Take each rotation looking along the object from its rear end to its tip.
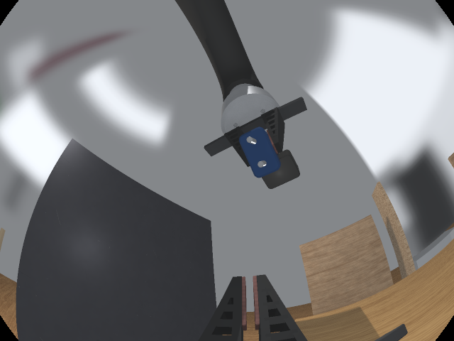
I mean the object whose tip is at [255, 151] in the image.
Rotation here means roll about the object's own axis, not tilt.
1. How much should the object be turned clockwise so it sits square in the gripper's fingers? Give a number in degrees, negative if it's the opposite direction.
0.0
